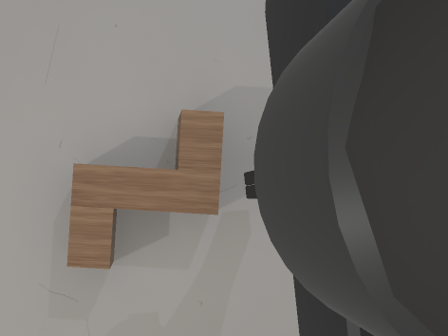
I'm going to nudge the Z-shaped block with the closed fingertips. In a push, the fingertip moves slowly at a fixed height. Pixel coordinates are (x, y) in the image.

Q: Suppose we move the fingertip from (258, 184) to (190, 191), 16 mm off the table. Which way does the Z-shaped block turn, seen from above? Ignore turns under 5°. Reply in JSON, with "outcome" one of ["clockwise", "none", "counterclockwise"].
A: {"outcome": "none"}
